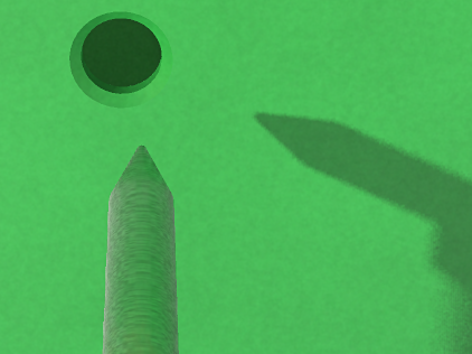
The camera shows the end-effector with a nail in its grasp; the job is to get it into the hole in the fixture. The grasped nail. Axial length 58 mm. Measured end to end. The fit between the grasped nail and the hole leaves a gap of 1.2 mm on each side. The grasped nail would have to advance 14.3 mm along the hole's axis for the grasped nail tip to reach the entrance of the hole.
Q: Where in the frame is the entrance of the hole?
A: x=121, y=60
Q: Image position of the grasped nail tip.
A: x=141, y=149
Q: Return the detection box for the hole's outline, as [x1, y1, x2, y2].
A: [80, 22, 161, 97]
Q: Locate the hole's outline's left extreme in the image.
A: x=80, y=57
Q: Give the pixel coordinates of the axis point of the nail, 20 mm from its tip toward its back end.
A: x=140, y=301
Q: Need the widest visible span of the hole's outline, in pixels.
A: 81 px
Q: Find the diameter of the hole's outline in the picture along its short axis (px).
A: 75 px
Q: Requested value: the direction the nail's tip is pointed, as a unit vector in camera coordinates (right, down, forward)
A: [0.00, -0.50, 0.86]
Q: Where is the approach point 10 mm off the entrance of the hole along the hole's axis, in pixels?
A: x=116, y=101
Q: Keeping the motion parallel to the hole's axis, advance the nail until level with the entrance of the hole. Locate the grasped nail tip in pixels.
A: x=145, y=85
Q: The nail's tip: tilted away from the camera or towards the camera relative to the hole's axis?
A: Towards
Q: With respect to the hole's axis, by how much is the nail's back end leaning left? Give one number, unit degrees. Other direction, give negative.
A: -2
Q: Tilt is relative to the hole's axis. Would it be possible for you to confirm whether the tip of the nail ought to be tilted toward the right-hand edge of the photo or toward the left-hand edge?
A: It ought to be tilted toward the right-hand edge.
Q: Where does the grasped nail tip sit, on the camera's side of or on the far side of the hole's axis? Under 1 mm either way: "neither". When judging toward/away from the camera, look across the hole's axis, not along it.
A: Far side
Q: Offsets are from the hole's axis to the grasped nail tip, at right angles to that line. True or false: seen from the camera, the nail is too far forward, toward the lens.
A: False
